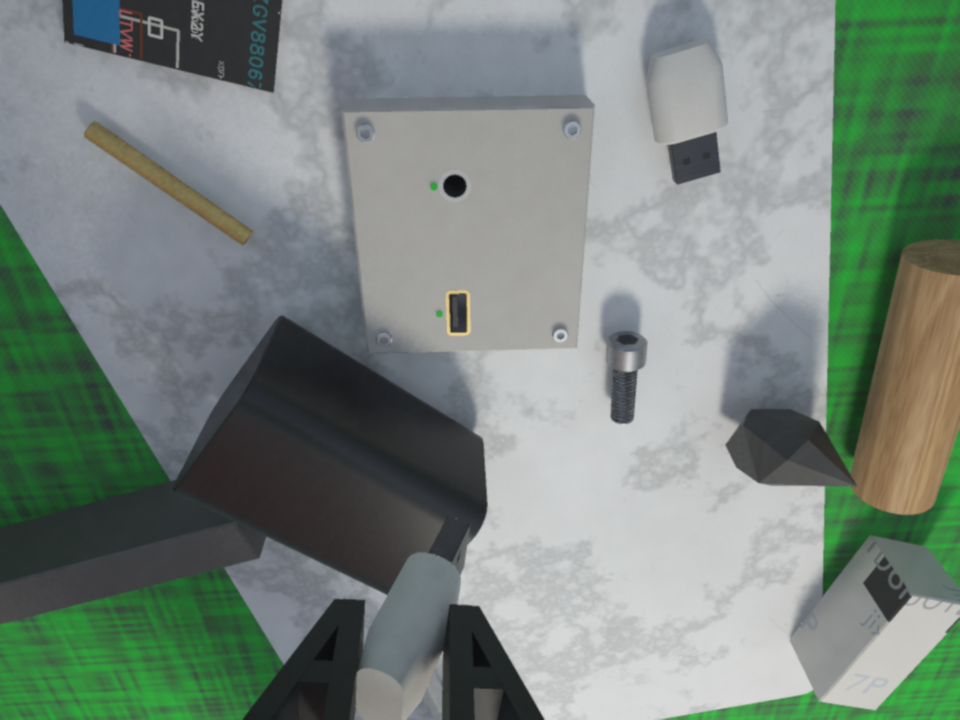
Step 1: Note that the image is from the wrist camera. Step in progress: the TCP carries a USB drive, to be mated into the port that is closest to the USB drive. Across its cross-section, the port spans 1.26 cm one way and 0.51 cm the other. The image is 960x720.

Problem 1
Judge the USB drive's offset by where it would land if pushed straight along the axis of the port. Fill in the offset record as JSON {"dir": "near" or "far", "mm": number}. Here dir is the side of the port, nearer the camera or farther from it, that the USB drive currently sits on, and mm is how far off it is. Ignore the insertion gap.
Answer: {"dir": "far", "mm": 5.2}
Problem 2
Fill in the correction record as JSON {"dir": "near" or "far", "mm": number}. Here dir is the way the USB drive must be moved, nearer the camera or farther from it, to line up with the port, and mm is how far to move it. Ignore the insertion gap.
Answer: {"dir": "near", "mm": 5.2}
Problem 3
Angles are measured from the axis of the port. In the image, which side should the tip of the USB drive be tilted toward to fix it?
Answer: Left
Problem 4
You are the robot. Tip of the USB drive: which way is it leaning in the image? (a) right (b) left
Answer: a
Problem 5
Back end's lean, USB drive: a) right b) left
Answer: b
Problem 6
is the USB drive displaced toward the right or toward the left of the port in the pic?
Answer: toward the left
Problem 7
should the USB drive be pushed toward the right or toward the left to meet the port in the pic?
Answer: toward the right
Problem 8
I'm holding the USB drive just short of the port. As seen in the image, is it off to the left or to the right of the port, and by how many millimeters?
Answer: To the left, 1.2 mm
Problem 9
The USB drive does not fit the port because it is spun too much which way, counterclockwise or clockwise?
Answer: clockwise
